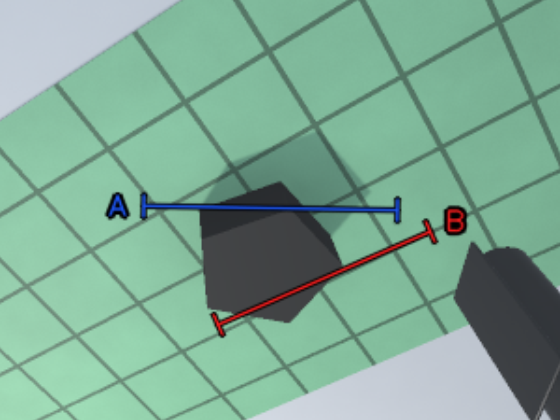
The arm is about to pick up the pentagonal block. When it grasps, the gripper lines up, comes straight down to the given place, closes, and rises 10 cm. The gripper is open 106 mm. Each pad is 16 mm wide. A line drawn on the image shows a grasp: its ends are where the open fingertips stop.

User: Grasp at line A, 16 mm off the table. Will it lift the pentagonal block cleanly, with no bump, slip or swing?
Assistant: No.
